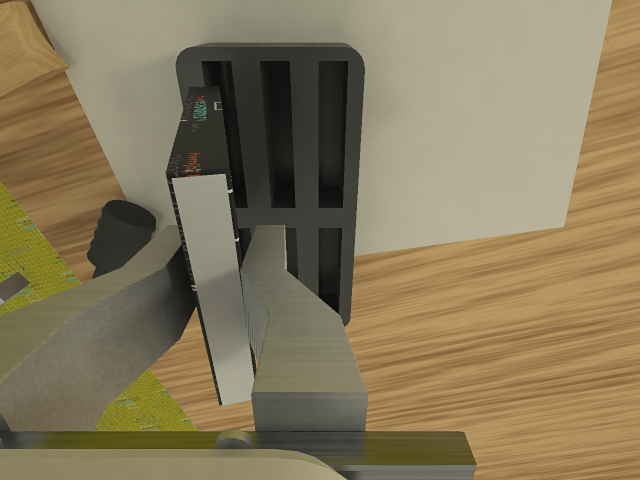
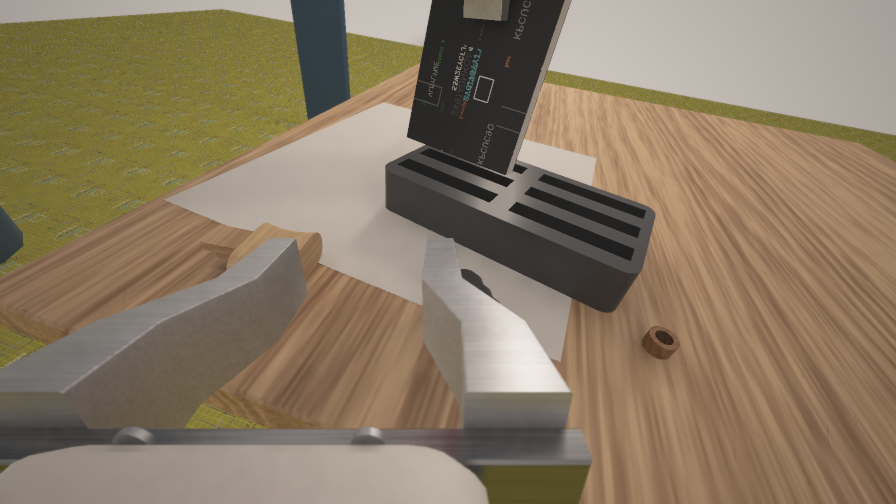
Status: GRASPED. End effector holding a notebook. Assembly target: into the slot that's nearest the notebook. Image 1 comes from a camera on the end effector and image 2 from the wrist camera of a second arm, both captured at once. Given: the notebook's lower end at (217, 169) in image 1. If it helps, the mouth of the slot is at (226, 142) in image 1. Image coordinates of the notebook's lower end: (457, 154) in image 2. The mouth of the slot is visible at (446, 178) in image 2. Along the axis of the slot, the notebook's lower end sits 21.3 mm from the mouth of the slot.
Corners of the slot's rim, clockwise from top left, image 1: (201, 61), (231, 60), (247, 208), (223, 208)
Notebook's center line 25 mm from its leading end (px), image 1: (218, 189)
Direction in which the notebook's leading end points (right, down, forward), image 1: [-0.25, -0.51, 0.82]
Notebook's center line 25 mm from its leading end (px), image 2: (467, 115)
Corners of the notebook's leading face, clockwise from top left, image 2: (407, 137), (416, 137), (511, 173), (505, 175)
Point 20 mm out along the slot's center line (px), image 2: (449, 152)
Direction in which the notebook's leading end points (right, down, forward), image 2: [-0.24, 0.85, 0.46]
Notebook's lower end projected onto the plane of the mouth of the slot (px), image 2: (453, 182)
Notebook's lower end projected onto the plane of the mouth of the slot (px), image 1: (226, 155)
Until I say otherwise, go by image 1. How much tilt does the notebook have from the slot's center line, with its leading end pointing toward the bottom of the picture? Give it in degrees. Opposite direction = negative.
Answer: 0
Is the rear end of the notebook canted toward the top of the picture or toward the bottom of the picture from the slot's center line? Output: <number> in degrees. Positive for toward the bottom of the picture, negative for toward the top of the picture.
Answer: 0
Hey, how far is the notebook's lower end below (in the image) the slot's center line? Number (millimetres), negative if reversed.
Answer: 7.1
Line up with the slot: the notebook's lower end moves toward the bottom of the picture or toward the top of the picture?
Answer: Up
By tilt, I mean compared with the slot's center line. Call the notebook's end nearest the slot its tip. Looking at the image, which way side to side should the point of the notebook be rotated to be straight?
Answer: Right
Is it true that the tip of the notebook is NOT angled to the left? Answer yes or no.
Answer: no
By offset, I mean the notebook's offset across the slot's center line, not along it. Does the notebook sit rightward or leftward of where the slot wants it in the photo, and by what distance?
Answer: Leftward, 1.3 mm
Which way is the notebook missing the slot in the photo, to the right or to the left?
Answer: It's missing it to the left.
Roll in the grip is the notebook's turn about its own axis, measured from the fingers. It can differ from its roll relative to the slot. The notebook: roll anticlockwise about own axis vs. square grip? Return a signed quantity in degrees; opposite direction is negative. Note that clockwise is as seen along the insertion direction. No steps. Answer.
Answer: 0
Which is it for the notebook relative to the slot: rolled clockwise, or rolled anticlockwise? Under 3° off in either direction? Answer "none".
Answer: none
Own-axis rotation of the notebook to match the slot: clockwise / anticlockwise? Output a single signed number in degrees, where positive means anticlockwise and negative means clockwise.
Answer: 0
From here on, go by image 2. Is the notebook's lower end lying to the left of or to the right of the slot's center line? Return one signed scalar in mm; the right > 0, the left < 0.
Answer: 5.6
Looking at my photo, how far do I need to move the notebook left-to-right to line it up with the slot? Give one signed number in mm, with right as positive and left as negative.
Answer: -5.6 mm
